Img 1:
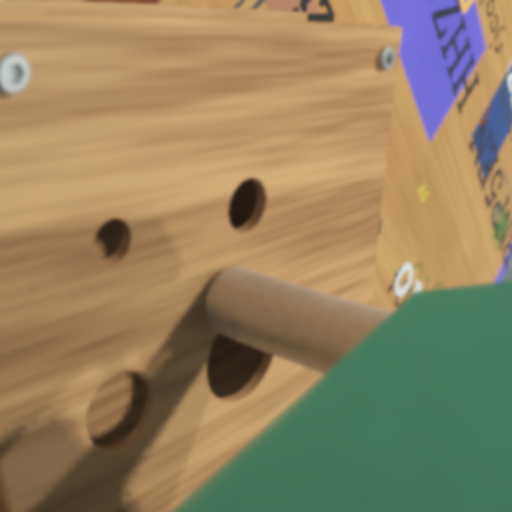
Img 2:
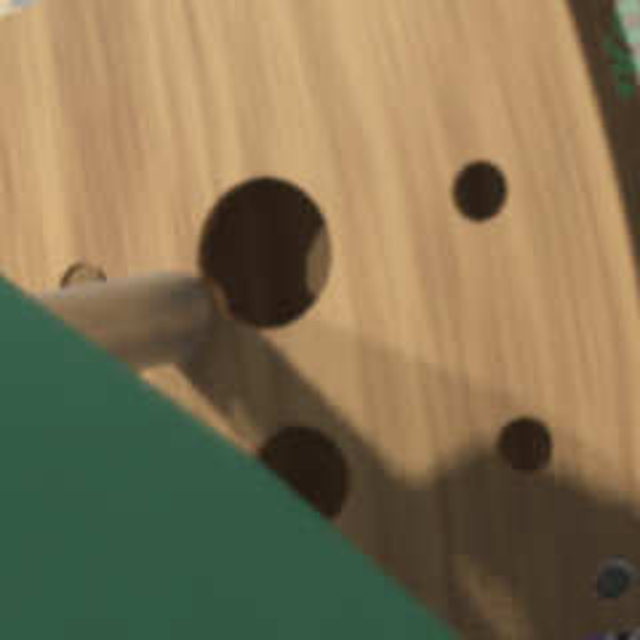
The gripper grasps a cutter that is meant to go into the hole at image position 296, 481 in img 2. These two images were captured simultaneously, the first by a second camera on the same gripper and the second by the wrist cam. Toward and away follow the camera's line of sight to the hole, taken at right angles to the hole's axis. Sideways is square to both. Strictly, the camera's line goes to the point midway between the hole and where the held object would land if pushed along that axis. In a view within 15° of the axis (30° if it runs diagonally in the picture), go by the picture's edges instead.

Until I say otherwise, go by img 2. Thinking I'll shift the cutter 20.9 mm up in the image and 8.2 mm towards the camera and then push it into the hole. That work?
No. That move goes the wrong way. Tilt the cutter's tail end 2.0 degrees up in the image and 6.2 degrees towards the camera, pivoting on its leading end. Shift the cutter 20.9 mm down in the image and 8.2 mm towards the camera. Then slide it straight in.
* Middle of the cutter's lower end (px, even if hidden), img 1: (227,299)
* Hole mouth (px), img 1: (122,413)
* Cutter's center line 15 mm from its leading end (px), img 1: (307,327)
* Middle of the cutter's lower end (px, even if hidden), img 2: (178,313)
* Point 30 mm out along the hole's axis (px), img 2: (124,562)
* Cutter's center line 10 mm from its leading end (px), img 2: (118,328)
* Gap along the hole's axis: 0.6 mm
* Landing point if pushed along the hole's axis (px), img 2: (181,313)
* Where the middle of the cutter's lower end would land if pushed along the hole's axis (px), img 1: (224,297)
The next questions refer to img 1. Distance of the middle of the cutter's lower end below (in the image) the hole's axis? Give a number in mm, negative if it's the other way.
-21.1
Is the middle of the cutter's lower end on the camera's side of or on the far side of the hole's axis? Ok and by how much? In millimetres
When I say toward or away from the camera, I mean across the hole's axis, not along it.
7.8 mm to the far side
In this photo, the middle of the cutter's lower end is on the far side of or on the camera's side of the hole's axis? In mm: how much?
7.8 mm to the far side
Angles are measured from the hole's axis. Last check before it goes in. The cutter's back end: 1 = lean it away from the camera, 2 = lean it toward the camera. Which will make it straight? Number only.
1
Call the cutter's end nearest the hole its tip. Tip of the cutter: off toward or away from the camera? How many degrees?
Away, 6.0°
